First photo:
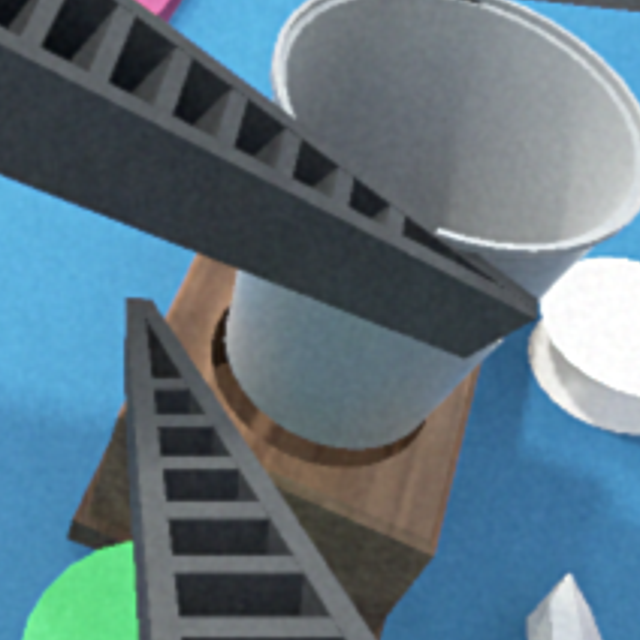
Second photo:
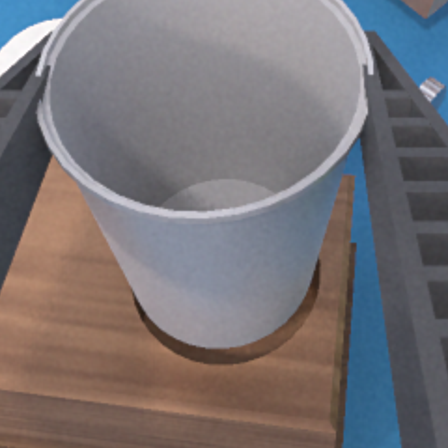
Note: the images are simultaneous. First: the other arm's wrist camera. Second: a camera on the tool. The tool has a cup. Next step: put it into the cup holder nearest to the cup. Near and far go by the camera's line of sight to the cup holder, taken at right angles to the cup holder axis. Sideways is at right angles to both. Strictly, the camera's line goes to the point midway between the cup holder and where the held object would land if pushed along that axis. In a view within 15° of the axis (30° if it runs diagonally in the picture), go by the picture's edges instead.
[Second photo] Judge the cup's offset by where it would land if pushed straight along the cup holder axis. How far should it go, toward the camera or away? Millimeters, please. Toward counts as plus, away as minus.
+1 mm
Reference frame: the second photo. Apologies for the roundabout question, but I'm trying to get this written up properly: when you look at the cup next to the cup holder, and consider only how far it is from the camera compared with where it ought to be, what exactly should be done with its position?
Move it closer to the camera
